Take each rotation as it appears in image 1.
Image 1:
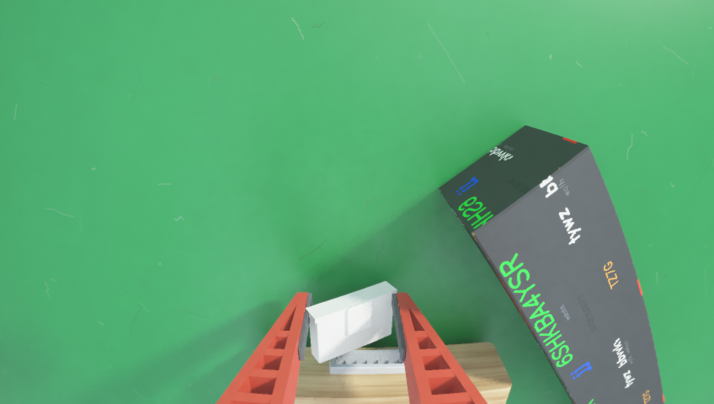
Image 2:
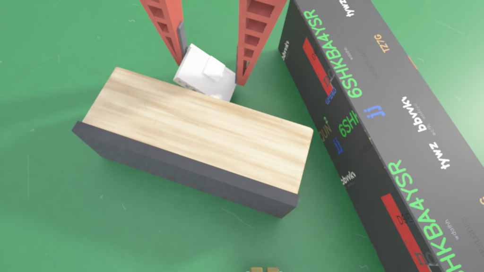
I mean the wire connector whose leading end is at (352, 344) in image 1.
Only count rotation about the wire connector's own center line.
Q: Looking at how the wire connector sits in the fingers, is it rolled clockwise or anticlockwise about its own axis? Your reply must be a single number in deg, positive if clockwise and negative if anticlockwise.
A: -31.8

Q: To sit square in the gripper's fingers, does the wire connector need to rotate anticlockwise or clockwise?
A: Clockwise
